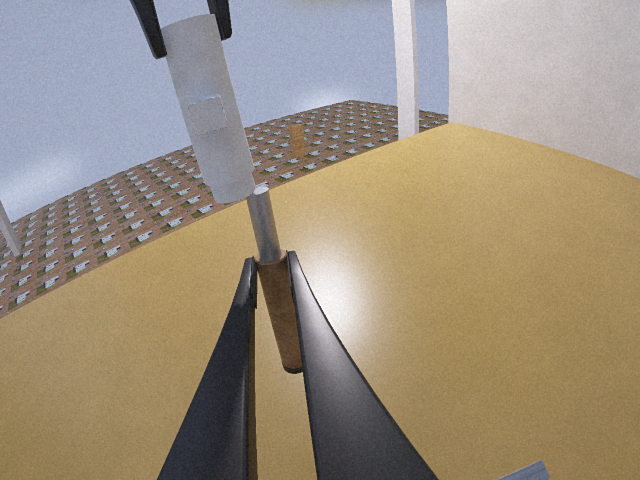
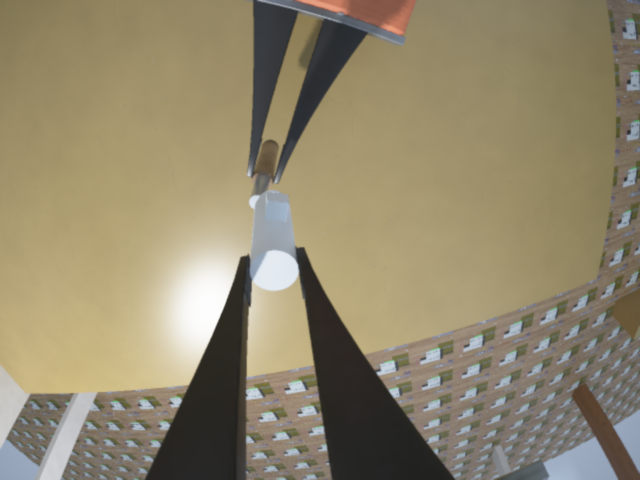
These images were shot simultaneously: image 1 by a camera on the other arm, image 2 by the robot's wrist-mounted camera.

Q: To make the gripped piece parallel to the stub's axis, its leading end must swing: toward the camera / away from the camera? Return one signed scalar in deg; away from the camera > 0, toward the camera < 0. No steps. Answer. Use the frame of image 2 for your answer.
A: -5

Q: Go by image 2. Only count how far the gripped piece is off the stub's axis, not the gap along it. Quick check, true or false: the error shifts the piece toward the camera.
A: True

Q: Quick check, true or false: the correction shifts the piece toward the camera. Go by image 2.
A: False

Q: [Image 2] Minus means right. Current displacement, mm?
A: -9.3 mm

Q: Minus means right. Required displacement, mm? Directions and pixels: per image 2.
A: 9.3 mm
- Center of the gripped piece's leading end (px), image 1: (235, 193)
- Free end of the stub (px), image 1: (256, 190)
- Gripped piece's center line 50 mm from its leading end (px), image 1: (202, 80)
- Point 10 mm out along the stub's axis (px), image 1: (252, 169)
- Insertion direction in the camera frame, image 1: [0.14, 0.88, 0.45]
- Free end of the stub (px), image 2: (257, 202)
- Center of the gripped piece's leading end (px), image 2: (272, 203)
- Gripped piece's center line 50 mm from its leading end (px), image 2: (273, 243)
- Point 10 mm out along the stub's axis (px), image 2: (255, 210)
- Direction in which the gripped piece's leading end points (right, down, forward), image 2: [-0.10, -0.51, 0.85]
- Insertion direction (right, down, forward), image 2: [-0.02, -0.57, 0.82]
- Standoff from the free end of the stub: 1.4 mm
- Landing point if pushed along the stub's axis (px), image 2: (272, 202)
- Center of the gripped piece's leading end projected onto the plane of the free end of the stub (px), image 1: (235, 196)
